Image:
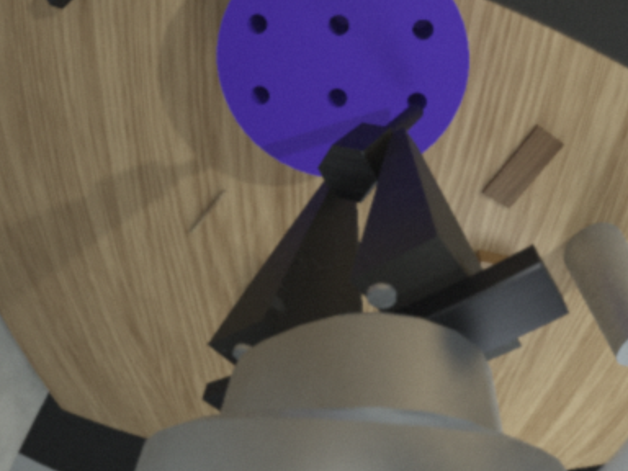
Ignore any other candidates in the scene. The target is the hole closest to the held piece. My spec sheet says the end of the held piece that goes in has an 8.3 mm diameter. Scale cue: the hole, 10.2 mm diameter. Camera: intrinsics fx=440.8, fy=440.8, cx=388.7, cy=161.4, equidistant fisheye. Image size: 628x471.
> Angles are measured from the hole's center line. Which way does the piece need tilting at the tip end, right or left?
Left
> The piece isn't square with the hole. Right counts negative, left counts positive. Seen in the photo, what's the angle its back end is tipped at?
20°
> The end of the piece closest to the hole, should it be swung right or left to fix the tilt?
It should be swung left.
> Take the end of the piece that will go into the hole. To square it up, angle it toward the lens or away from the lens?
Toward the lens
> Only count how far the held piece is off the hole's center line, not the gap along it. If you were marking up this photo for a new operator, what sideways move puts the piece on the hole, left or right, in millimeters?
Right, 1.5 mm
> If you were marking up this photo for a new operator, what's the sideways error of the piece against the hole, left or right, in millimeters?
Left, 1.5 mm
